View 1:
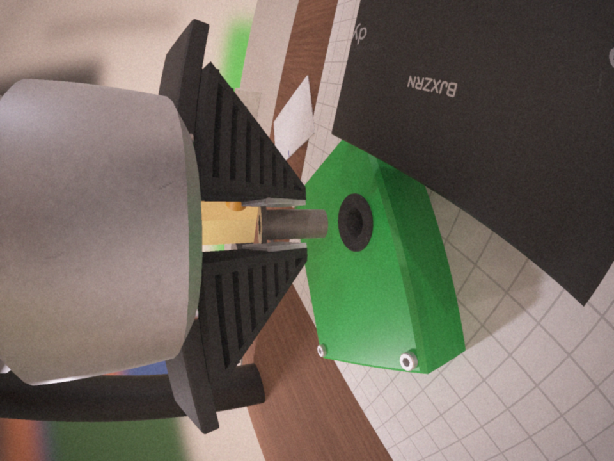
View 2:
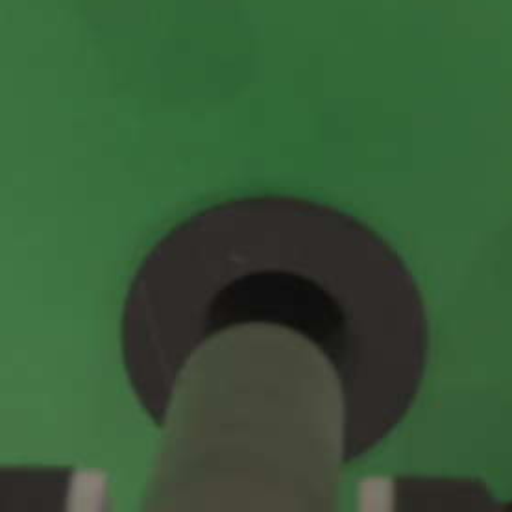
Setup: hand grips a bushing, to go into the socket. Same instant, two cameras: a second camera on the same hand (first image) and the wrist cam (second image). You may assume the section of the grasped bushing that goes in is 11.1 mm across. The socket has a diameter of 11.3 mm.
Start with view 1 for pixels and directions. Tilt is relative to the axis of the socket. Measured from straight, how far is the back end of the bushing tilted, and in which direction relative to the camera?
9°, away from the camera

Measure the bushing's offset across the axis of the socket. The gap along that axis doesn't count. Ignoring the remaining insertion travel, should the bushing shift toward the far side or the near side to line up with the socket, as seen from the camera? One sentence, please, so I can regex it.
It should shift toward the near side.

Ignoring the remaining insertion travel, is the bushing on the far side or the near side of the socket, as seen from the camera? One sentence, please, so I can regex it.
It is on the far side.
